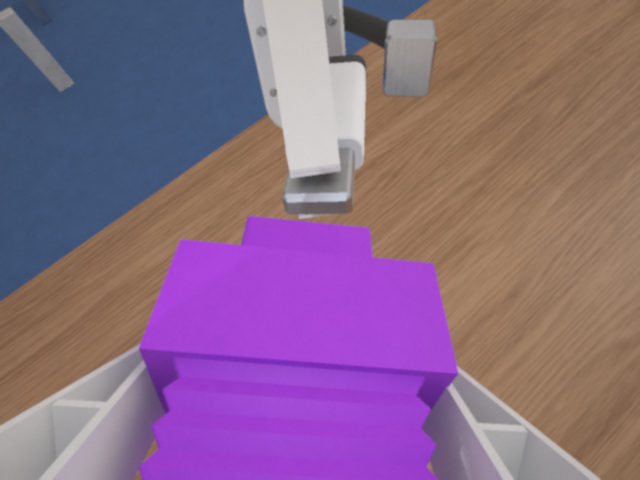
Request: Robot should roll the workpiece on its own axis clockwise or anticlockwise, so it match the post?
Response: anticlockwise
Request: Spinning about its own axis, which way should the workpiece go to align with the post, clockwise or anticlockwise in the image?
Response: It should go anticlockwise.
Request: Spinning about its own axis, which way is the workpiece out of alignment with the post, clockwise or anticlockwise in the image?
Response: It's out clockwise.
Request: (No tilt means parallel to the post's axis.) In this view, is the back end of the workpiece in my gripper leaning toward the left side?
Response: No
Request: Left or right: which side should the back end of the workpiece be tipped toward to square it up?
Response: Left
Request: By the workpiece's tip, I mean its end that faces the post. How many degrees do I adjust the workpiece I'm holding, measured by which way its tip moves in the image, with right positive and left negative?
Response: 3°
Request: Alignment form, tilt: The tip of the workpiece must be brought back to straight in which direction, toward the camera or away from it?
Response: The tip must be brought back 2° toward the camera.
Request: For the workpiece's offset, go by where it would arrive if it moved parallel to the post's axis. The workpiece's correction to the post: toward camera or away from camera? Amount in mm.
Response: Away from camera, 6.2 mm.
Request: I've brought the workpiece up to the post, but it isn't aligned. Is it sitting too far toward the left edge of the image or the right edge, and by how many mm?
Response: The left edge, 1.6 mm
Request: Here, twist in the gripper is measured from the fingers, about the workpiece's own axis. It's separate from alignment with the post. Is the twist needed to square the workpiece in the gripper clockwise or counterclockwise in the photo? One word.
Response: counterclockwise
